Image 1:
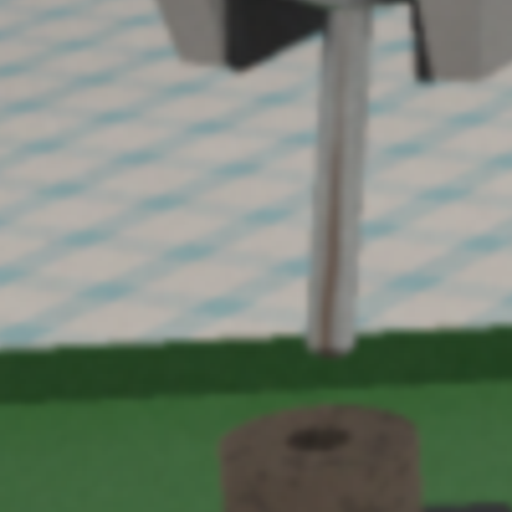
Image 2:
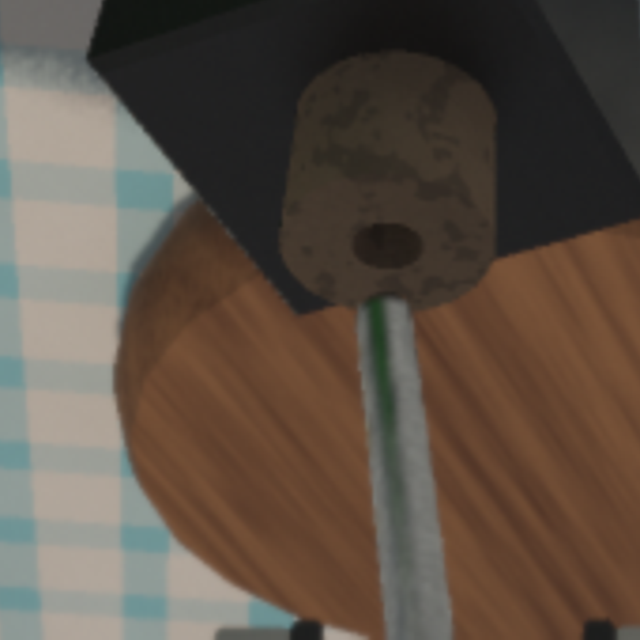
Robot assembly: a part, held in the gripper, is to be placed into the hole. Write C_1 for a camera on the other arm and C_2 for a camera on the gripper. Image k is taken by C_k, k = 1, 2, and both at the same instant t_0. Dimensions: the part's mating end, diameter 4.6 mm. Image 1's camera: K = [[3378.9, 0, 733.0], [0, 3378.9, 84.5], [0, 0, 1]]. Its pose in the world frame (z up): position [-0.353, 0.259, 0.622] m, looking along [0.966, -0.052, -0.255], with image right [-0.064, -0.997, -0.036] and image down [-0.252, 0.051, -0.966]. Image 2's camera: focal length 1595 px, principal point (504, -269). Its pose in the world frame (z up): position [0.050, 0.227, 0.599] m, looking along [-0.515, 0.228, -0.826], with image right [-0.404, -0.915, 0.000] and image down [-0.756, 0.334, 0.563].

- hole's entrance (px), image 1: (318, 439)
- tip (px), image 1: (328, 355)
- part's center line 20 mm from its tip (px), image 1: (340, 161)
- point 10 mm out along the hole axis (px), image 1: (311, 339)
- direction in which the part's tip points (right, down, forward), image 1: [-0.10, 0.93, 0.36]
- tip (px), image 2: (381, 296)
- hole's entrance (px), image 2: (387, 246)
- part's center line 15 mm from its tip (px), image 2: (401, 473)
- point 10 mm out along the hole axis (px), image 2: (380, 348)
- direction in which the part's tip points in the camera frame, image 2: [-0.16, -0.60, 0.78]
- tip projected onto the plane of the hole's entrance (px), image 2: (386, 223)
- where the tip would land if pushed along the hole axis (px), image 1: (333, 428)
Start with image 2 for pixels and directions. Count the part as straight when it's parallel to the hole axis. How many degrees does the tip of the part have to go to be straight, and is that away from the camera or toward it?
3°, away from the camera
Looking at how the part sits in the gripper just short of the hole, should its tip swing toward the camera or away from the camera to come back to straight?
Its tip should swing 3° away from the camera.
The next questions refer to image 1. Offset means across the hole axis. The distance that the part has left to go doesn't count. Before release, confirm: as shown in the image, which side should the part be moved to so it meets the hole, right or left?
Left
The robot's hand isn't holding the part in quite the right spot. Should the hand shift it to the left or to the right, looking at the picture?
It should shift it to the left.
